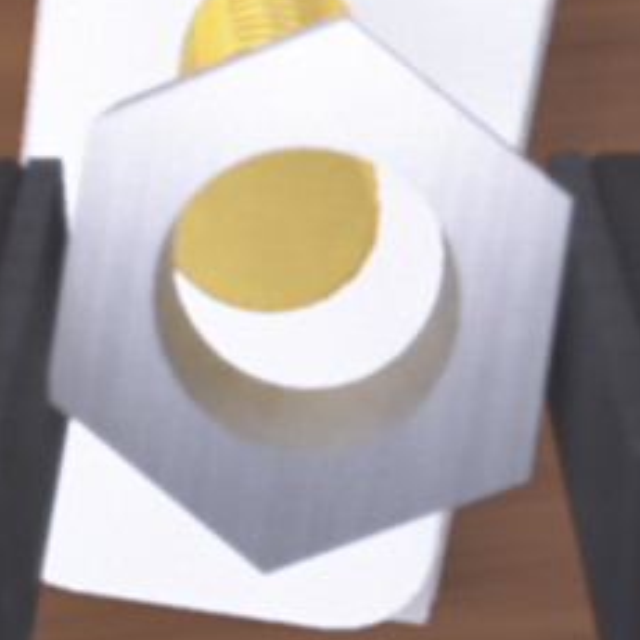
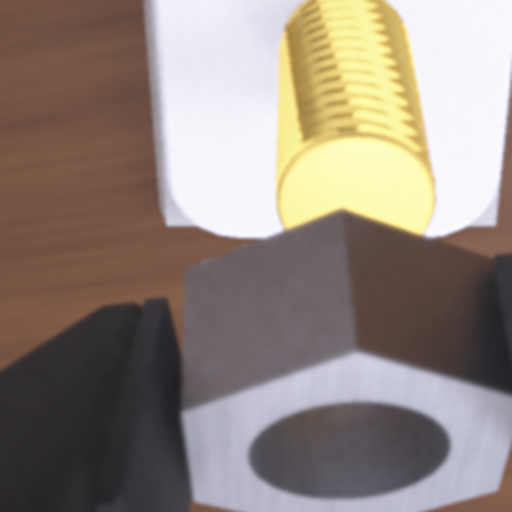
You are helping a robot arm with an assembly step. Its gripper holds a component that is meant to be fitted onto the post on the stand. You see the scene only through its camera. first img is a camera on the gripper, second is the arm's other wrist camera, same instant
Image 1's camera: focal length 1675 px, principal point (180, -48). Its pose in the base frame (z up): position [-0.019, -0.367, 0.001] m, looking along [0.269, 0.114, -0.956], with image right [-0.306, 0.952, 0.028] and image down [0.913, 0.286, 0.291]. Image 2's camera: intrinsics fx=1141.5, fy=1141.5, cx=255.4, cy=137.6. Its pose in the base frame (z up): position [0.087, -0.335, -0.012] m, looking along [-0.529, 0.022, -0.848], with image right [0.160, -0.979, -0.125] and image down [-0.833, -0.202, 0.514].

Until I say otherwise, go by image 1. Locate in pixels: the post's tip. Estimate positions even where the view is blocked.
(266, 215)

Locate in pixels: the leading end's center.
(306, 252)

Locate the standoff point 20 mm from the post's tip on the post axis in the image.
(261, 368)

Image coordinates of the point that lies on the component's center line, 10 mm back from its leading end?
(305, 286)

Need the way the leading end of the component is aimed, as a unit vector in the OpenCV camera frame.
[0.08, 0.00, 1.00]

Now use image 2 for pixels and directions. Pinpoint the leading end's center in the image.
(336, 311)

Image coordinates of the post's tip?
(356, 204)

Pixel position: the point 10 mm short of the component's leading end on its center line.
(345, 413)

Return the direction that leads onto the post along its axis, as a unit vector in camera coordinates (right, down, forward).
[0.03, -0.52, 0.86]

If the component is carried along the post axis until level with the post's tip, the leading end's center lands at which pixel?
(332, 233)

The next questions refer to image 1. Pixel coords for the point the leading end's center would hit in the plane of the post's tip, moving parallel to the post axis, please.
(305, 174)

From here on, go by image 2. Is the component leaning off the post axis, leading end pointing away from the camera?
No

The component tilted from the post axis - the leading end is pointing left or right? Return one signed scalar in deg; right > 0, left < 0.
-2

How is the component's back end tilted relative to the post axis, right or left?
Right

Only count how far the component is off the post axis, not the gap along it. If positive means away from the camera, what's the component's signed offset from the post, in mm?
+3 mm

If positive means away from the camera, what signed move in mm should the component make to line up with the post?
-3 mm

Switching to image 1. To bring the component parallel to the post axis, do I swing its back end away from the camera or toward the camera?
Away
